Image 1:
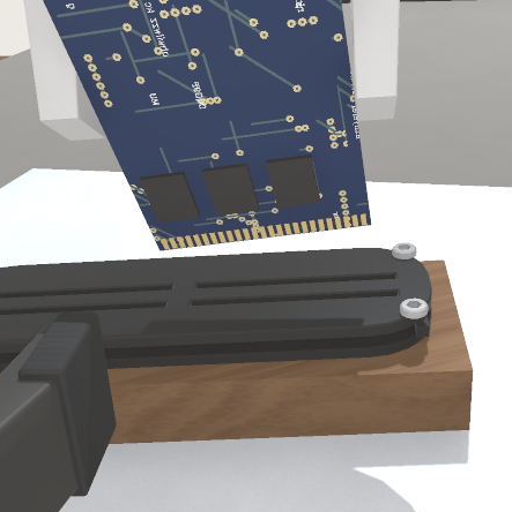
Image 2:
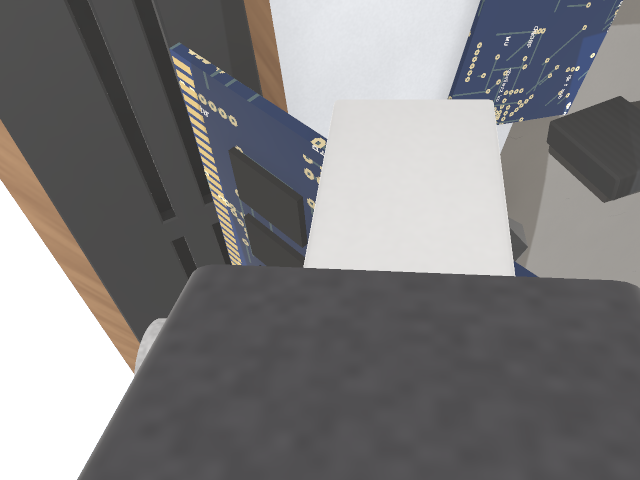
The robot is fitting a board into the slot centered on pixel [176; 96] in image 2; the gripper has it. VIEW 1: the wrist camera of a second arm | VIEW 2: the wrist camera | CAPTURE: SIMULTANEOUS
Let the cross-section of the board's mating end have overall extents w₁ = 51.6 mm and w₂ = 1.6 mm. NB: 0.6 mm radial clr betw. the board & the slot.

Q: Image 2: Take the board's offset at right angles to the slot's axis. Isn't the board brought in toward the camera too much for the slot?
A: No

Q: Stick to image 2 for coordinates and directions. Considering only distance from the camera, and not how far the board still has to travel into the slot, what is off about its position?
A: It is too far from the camera

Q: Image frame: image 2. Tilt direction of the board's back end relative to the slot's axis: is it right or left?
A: right

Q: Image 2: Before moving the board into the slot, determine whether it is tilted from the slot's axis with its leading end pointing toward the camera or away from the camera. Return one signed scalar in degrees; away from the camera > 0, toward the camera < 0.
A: -8

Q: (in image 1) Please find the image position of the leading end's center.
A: [264, 236]

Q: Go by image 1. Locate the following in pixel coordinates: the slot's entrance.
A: [293, 297]

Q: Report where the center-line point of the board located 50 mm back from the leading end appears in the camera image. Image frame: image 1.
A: [207, 47]

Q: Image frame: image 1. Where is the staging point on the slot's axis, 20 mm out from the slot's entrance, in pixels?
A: [286, 224]

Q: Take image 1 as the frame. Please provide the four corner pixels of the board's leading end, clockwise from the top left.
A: [163, 246], [368, 221], [368, 225], [162, 251]

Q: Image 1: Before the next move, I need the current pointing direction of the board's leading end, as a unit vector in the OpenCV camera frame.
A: [0.15, 0.59, 0.79]

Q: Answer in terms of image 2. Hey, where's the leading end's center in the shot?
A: [211, 181]

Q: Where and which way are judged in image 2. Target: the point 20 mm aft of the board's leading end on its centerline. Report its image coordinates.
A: [299, 250]

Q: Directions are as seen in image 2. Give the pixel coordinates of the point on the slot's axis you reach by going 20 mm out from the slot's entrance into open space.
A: [215, 165]

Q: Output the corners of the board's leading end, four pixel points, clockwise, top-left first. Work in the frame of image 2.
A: [169, 51], [179, 45], [239, 266], [233, 271]

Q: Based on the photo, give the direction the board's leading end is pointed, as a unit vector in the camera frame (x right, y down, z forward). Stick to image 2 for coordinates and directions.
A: [-0.71, -0.54, 0.44]

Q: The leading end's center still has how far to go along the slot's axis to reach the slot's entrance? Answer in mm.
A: 16.8 mm

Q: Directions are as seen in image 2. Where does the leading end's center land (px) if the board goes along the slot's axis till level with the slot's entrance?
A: [180, 124]

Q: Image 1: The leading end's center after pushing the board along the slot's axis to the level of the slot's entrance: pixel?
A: [271, 296]

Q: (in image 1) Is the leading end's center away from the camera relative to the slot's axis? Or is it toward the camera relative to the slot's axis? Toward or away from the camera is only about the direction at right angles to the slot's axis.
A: away

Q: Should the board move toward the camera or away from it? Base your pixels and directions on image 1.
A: toward
